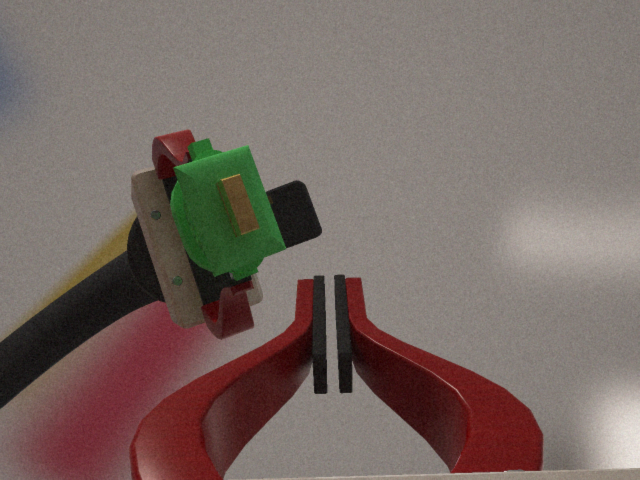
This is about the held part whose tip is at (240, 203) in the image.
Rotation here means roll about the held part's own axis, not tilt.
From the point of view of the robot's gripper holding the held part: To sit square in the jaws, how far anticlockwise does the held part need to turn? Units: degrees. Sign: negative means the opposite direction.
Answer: 3
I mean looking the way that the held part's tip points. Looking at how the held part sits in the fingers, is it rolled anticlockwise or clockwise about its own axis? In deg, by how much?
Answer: Clockwise, 3 degrees
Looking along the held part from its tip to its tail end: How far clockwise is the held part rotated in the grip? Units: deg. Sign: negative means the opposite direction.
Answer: -3
